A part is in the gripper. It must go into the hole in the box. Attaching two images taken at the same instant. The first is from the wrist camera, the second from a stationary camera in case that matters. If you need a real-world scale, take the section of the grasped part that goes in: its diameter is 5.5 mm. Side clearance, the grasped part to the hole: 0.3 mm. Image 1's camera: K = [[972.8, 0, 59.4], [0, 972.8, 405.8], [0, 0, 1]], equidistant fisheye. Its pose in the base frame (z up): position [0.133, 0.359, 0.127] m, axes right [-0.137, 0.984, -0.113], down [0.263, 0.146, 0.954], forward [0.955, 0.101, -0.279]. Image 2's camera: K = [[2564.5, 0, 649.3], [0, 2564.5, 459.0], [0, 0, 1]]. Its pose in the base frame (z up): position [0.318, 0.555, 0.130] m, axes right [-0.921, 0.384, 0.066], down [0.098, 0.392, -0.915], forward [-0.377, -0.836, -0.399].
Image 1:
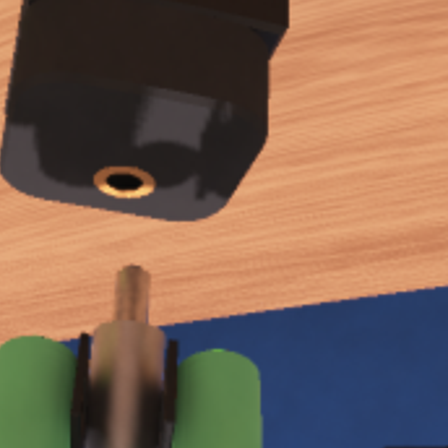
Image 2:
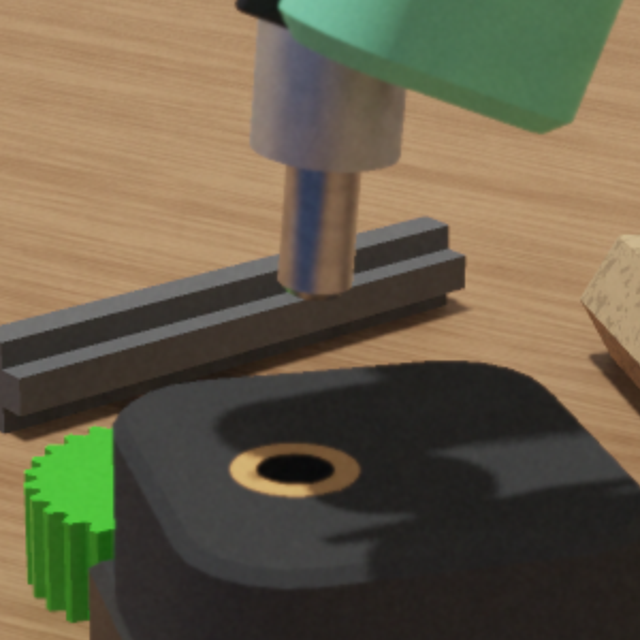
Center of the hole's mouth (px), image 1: (124, 182)
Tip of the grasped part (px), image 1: (133, 270)
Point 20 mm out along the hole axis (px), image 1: (112, 295)
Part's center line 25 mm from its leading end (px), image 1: (122, 424)
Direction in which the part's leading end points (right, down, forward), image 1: [0.09, -0.94, 0.33]
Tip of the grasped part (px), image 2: (314, 291)
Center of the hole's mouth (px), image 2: (295, 469)
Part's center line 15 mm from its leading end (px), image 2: (329, 95)
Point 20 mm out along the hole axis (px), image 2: (298, 223)
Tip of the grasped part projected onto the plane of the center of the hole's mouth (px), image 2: (311, 483)
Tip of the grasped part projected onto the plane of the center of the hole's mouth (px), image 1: (141, 183)
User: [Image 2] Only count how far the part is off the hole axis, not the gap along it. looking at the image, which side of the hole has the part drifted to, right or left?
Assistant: right
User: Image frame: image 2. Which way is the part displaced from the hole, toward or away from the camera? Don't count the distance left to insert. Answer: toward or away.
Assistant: toward
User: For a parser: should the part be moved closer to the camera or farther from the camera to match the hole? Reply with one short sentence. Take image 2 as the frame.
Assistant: It should be moved farther from the camera.
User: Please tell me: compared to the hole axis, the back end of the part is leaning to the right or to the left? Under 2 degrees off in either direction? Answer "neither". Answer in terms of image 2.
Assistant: Right
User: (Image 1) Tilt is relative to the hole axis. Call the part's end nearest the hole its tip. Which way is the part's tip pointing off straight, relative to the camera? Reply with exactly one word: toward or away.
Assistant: away
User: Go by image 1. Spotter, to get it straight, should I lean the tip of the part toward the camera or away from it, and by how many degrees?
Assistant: Toward the camera, 3.2°
